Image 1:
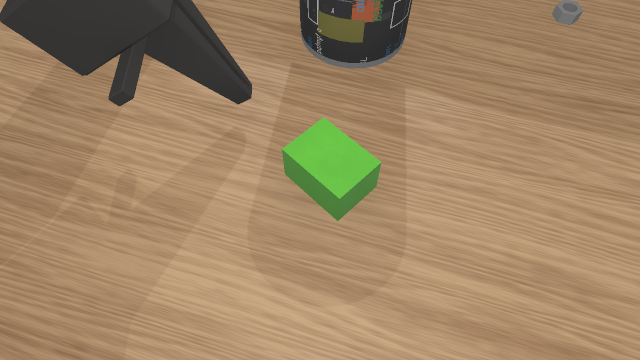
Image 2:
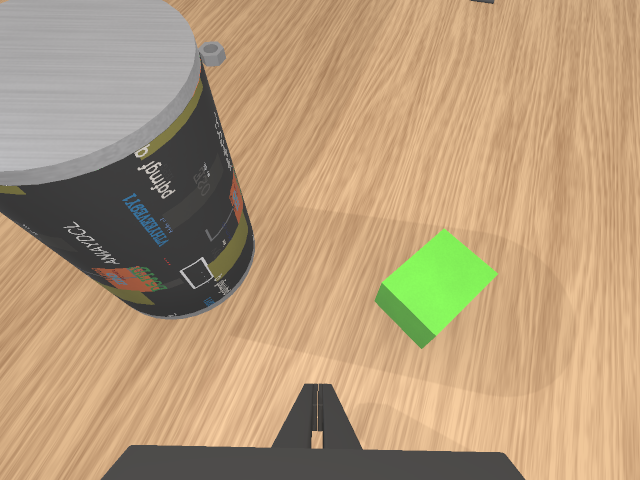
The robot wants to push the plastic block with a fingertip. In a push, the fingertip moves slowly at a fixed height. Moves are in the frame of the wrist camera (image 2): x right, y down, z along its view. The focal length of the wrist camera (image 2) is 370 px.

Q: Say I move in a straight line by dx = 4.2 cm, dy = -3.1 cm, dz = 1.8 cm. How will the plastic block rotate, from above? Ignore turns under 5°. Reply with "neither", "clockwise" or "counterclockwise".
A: neither
